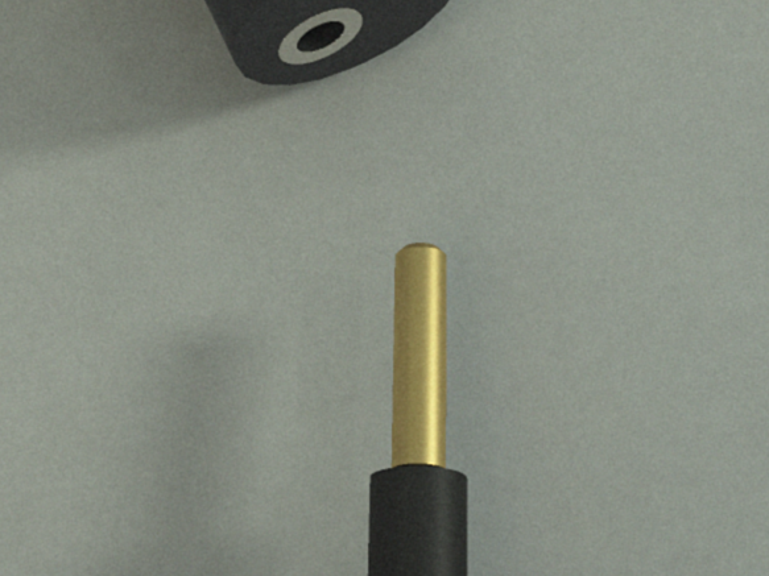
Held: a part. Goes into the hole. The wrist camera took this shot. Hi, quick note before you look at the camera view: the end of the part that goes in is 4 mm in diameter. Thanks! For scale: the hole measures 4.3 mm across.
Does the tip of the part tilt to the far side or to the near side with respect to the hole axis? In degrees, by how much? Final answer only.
far side, 6°

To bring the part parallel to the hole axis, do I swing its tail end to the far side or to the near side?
far side

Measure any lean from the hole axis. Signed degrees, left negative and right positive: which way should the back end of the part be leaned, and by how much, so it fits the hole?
+25°

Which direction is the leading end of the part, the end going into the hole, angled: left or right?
right

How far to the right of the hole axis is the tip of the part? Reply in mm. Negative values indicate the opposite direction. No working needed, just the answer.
-0.5
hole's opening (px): (320, 36)
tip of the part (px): (420, 249)
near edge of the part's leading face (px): (418, 242)
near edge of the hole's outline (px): (315, 25)
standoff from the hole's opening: 20.1 mm
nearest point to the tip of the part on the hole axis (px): (426, 246)
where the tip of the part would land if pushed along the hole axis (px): (315, 38)
